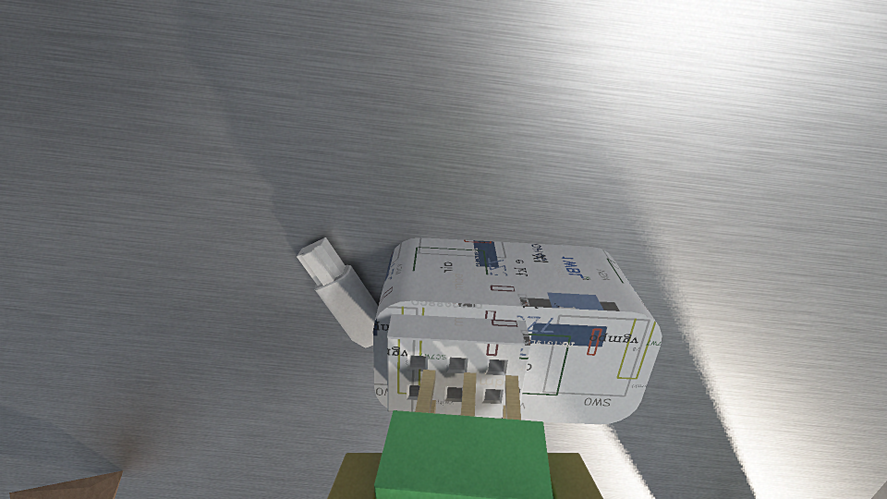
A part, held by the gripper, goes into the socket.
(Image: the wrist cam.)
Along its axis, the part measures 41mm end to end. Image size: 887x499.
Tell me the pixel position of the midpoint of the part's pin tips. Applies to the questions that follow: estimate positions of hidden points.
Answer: (469, 392)
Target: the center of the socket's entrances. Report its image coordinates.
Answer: (455, 380)
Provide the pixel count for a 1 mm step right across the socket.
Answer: 3.2
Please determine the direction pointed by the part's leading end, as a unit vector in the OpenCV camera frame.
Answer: [0.10, -0.46, 0.88]
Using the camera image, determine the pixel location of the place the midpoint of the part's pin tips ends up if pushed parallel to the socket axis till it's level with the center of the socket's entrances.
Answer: (469, 380)
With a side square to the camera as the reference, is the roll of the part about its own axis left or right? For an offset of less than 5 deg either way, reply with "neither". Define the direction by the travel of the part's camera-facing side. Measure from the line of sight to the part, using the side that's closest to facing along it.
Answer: neither
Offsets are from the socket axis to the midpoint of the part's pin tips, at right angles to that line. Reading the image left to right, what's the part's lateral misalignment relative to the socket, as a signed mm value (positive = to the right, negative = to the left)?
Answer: +4.0 mm
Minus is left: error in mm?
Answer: 4.0 mm
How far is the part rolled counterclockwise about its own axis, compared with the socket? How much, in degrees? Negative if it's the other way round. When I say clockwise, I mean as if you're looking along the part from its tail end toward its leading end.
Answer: 3
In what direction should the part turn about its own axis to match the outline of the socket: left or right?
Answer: right
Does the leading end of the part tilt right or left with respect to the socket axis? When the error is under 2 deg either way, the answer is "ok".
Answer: right
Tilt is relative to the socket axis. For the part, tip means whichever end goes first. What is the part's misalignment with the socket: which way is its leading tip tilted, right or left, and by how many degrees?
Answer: Right, 5 degrees
